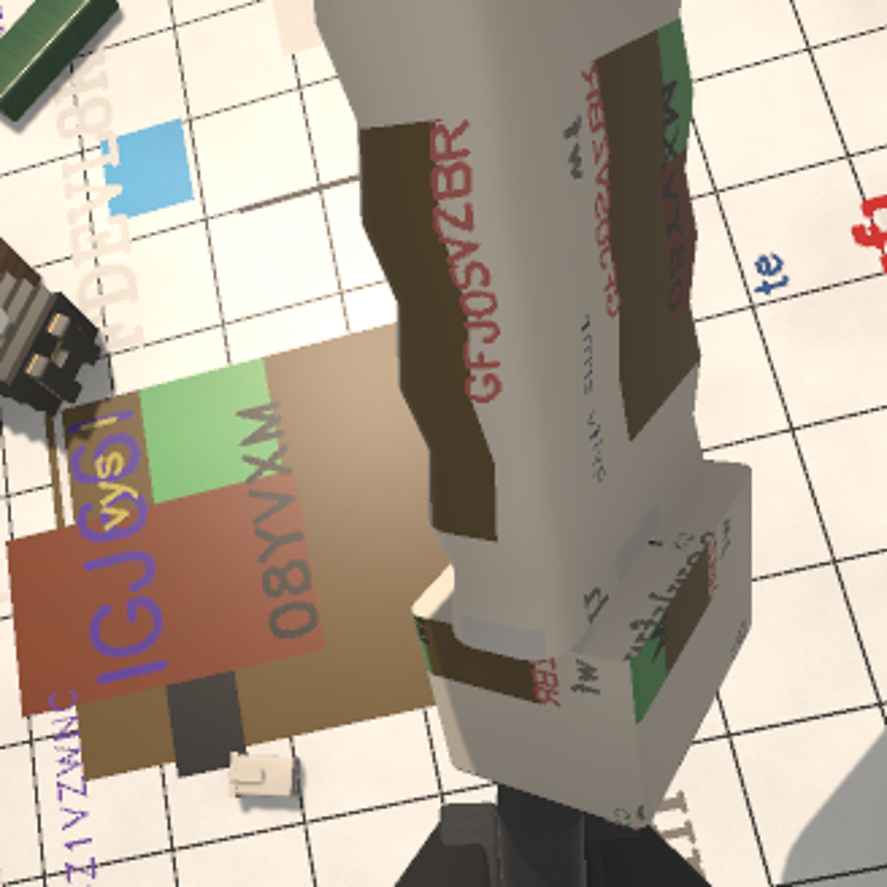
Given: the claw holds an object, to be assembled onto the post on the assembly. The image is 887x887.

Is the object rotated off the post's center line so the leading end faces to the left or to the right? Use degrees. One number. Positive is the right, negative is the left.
6
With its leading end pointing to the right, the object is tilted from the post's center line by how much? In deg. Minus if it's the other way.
6
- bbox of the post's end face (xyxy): [496, 715, 584, 835]
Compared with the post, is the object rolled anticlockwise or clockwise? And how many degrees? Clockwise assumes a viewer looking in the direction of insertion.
26 deg clockwise
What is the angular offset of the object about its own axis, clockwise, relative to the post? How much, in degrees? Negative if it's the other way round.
26
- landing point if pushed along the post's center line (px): (606, 771)
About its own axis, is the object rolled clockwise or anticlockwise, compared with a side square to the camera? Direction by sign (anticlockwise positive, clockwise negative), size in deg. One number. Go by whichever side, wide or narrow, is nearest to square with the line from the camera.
-28
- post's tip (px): (540, 770)
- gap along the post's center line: 8.1 mm
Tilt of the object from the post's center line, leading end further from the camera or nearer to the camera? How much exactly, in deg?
6 deg further
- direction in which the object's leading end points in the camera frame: [0.20, 0.81, 0.55]
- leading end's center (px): (607, 692)
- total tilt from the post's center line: 8 deg
